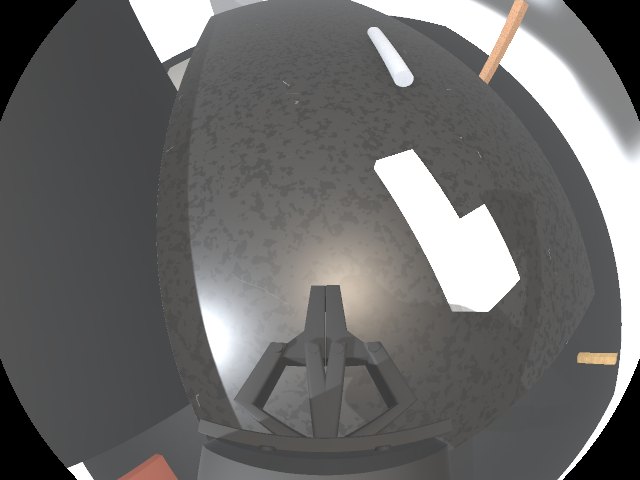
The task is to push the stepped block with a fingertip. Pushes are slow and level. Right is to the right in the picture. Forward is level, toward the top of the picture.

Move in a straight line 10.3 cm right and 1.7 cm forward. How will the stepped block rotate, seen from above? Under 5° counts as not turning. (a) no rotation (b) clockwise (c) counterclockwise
c

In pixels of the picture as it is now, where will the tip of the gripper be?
(475, 257)

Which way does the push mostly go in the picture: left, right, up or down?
right

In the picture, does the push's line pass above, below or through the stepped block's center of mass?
Below it
